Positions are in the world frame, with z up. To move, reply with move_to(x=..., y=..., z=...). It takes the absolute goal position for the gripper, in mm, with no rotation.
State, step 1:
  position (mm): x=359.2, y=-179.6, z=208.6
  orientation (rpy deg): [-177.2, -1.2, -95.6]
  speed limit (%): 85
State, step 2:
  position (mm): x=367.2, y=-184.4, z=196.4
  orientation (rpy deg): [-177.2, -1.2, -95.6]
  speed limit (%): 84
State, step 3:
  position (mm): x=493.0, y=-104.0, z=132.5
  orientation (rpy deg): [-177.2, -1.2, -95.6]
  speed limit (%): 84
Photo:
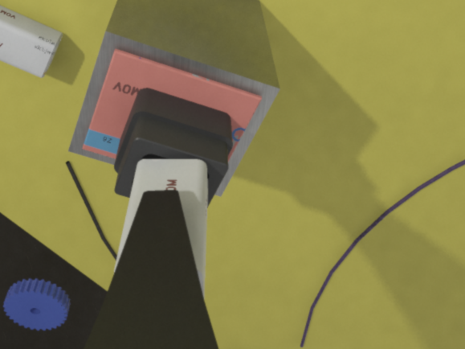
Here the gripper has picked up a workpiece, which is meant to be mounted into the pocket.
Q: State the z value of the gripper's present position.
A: 132.5
